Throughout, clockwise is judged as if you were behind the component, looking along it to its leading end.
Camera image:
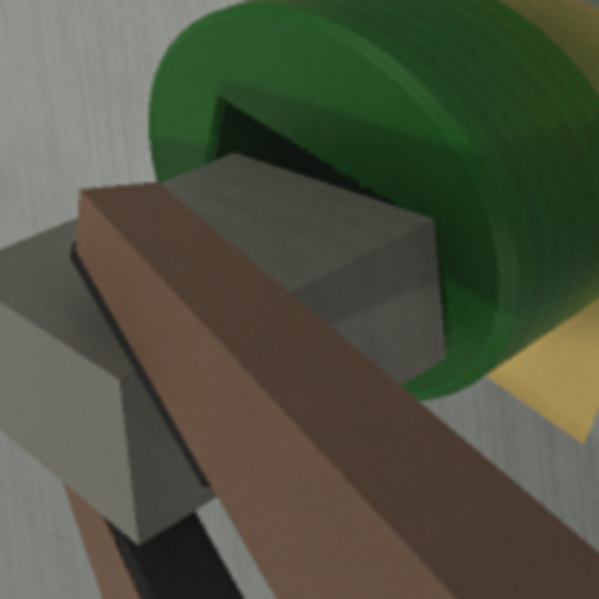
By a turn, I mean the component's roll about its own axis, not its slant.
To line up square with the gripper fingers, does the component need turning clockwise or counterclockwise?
clockwise
